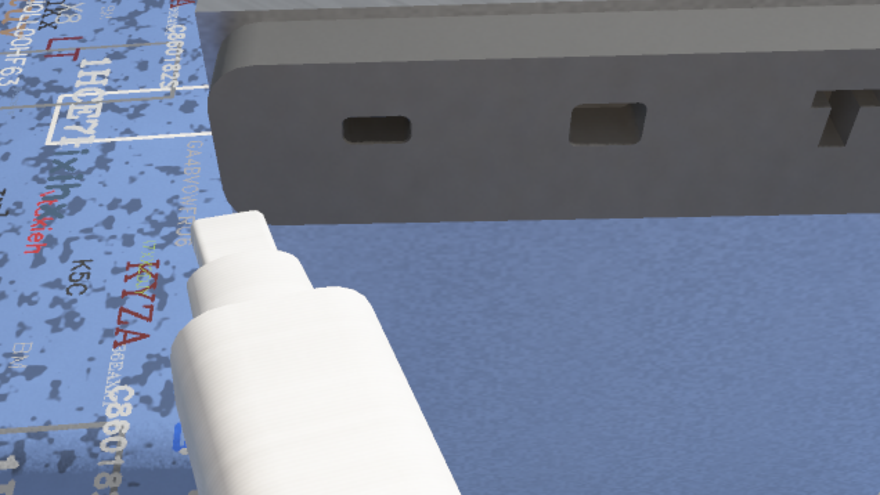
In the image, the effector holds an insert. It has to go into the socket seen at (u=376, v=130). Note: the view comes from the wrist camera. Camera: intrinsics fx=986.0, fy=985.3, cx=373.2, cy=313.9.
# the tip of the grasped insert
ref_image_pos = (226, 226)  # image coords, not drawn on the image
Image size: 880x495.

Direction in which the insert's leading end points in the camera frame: [-0.32, -0.68, 0.66]

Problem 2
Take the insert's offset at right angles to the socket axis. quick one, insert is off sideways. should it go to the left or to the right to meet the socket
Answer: to the right

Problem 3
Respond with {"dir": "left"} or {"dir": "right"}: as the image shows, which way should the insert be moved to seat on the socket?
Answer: {"dir": "right"}
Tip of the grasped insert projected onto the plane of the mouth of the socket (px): (247, 104)

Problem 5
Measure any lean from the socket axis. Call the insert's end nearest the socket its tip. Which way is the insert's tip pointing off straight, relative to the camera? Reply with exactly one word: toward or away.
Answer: away

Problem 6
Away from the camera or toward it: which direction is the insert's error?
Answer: Toward the camera.

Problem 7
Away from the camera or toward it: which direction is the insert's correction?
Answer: Away from the camera.
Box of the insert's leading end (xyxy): [188, 208, 263, 245]
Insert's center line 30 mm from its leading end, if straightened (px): (185, 464)

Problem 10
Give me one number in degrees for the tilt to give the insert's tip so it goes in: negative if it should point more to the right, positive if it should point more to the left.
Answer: -19.1°

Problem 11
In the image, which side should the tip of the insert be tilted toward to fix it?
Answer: Right

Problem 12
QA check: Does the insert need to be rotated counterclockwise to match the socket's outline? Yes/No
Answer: Yes
